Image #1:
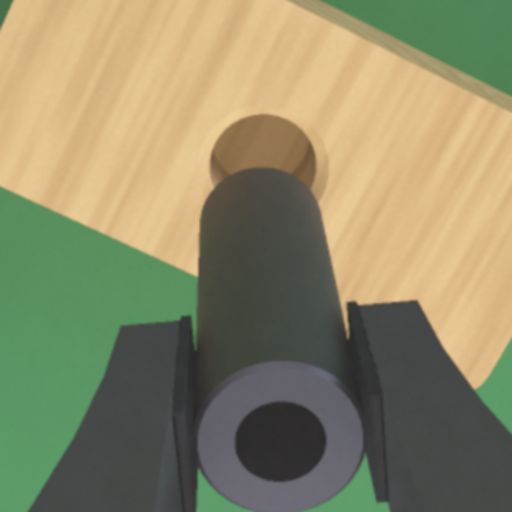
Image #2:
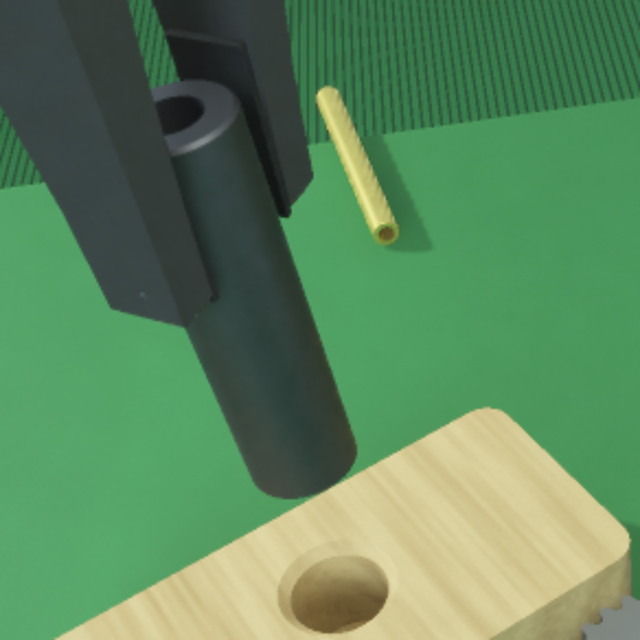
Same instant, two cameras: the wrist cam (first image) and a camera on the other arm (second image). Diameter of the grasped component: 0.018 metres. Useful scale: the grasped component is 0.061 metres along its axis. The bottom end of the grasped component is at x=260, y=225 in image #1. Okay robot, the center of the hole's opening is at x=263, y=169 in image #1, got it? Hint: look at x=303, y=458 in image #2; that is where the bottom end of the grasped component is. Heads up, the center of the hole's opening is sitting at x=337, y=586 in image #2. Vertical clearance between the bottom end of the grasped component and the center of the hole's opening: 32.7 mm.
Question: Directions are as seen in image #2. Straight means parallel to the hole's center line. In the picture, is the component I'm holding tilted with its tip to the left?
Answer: No
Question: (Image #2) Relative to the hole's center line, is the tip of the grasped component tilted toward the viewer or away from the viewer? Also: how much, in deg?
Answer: toward, 2°
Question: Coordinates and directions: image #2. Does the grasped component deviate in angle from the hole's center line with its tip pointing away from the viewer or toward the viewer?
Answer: toward
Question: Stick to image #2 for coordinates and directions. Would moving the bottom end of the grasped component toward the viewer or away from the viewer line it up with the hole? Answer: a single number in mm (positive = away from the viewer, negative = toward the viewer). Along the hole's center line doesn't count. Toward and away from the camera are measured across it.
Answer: -0.4
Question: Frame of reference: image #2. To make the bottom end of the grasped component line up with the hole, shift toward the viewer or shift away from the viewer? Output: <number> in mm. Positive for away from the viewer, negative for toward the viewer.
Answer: -0.4
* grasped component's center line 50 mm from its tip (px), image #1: x=275, y=389
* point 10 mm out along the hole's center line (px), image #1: x=265, y=185
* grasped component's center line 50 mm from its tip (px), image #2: x=199, y=193
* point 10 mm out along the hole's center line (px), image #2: x=325, y=551
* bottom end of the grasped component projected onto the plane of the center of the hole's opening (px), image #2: x=344, y=582
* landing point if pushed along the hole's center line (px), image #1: x=255, y=165
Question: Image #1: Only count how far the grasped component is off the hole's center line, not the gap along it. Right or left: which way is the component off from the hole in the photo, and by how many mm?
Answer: Left, 1.2 mm
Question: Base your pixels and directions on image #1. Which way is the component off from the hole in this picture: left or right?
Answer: left
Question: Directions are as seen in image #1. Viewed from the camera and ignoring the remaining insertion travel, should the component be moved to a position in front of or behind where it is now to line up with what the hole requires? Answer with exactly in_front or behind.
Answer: behind
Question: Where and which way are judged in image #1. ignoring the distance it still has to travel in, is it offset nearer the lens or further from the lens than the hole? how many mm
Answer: nearer the lens, 0.7 mm
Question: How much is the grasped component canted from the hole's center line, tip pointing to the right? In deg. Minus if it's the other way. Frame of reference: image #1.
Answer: 0
